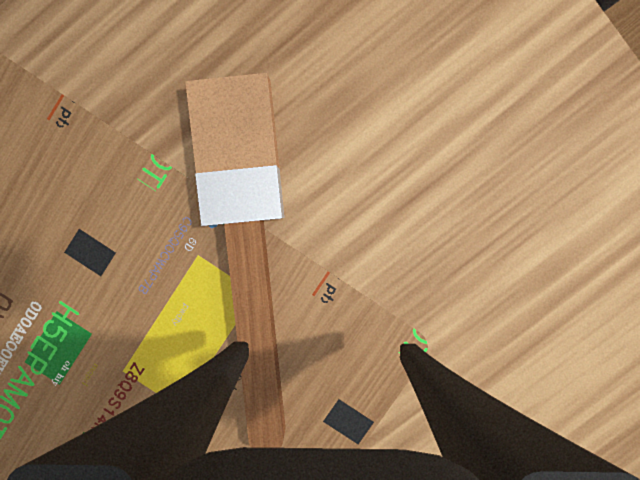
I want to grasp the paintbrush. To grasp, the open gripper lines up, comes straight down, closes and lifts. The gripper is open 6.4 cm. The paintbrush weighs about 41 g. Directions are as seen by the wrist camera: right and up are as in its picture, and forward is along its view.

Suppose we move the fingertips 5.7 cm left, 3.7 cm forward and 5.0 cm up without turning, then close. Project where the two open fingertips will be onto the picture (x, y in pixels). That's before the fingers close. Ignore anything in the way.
(152, 234) and (275, 235)

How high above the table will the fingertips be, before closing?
0.5 cm

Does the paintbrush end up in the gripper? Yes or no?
Yes
